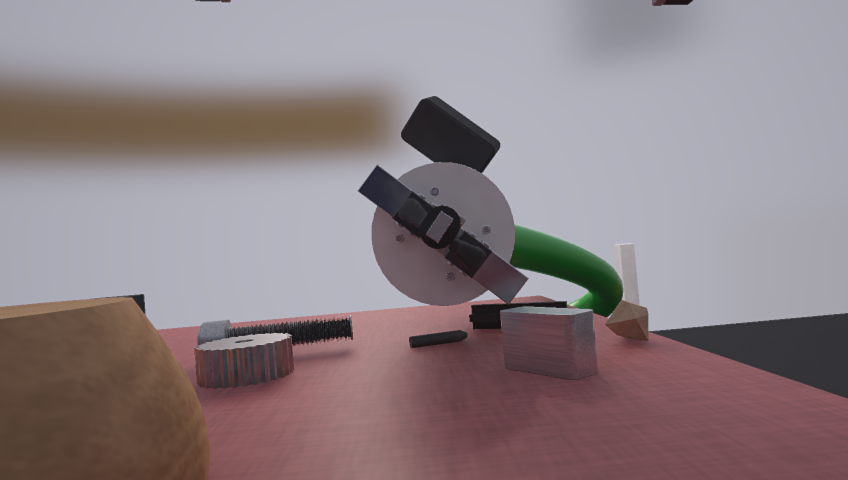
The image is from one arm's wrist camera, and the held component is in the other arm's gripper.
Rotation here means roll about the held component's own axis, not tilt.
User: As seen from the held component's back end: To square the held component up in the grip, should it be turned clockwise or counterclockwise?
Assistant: counterclockwise
